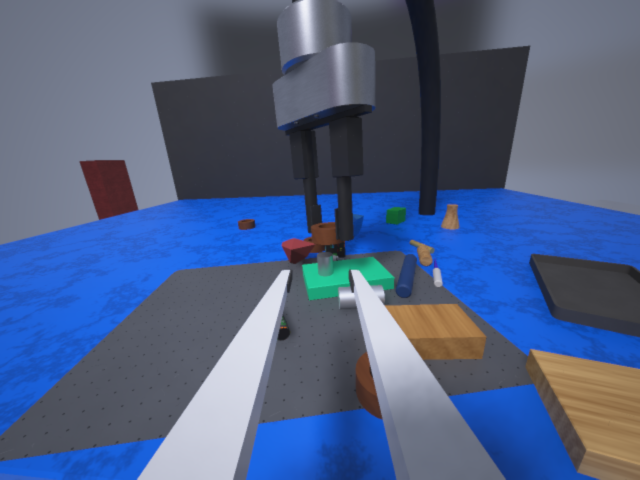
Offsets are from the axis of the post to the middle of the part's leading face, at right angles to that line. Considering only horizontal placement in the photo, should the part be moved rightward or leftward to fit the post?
It should be moved leftward.
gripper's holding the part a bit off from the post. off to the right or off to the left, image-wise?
to the right
